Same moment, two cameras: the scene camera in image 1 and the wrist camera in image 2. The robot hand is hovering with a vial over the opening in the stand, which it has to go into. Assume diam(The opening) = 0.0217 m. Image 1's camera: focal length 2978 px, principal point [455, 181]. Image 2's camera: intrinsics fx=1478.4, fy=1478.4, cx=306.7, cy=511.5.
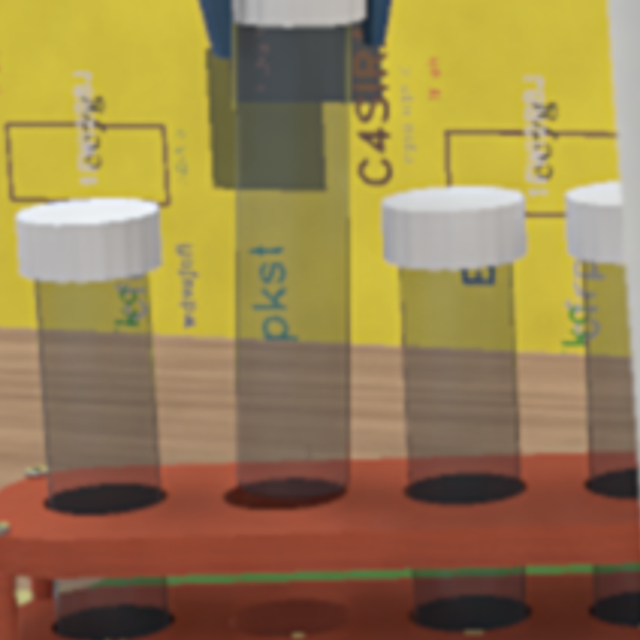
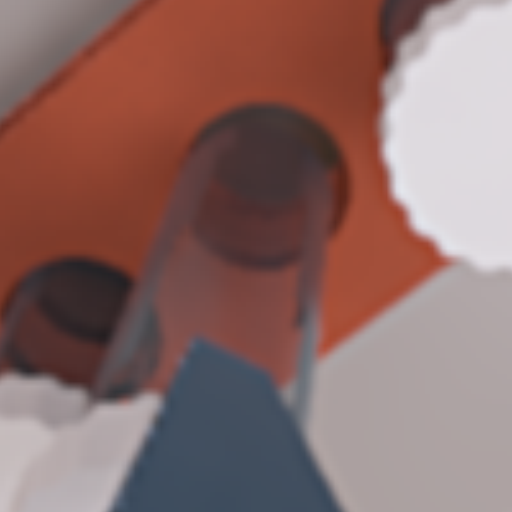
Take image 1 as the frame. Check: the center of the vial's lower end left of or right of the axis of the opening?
right
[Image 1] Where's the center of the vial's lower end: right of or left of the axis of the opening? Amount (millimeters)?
right, 1.5 mm
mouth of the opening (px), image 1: [284, 493]
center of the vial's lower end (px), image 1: [293, 485]
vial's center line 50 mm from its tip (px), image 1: [292, 202]
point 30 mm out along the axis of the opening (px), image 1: [275, 325]
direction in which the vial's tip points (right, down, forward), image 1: [-0.01, 0.98, 0.18]
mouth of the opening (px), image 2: [265, 188]
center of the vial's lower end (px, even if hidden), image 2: [254, 199]
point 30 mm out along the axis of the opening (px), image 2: [258, 270]
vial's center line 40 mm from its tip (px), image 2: [223, 325]
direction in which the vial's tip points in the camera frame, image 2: [0.05, -0.50, 0.86]
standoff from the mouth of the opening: 1.5 mm
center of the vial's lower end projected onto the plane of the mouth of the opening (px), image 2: [255, 195]
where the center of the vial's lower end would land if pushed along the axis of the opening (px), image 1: [293, 493]
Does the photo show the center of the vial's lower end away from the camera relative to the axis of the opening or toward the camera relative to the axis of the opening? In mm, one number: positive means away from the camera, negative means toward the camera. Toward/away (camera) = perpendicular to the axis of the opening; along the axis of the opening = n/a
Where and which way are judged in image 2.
1.0
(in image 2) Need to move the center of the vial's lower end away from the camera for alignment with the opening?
no
